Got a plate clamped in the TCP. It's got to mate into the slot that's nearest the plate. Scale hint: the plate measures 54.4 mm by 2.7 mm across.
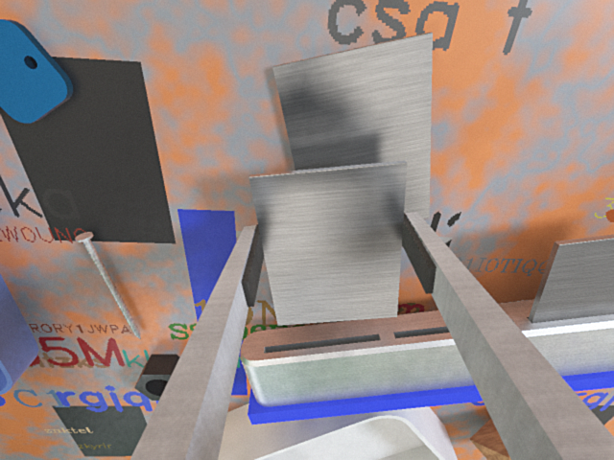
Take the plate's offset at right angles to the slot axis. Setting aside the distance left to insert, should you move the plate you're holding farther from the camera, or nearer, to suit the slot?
Nearer

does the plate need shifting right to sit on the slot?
no

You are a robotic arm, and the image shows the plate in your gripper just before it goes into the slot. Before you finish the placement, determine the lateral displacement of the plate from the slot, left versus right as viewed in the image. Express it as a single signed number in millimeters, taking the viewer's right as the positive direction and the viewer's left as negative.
+8.6 mm

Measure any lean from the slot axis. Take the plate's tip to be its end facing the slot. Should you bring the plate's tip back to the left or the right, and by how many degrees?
The right, 2°

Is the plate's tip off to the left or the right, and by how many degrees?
The left, 2°

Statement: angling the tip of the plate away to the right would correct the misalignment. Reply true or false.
true

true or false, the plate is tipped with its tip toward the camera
true
